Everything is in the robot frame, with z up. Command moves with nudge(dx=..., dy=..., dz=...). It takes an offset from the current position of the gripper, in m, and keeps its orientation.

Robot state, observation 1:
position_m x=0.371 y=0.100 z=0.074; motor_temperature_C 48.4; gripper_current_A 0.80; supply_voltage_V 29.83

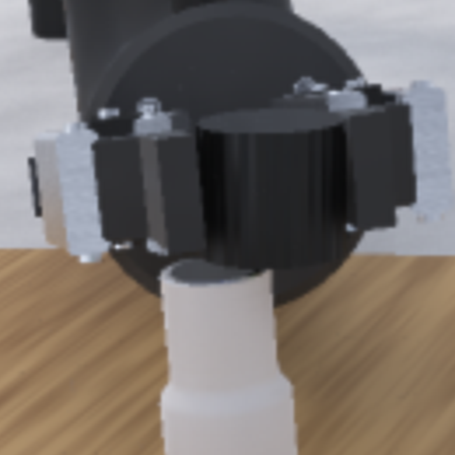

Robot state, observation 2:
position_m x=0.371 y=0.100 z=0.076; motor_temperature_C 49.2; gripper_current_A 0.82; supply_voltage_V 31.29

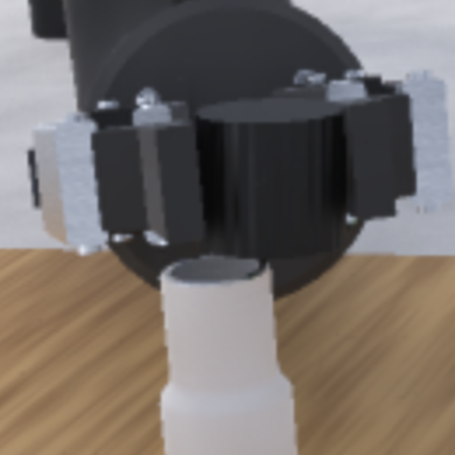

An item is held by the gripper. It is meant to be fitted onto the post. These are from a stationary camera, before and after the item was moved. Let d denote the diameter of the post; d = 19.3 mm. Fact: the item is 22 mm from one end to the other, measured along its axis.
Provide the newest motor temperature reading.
49.2 C

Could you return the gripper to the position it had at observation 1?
nudge(dx=0.000, dy=0.000, dz=-0.002)
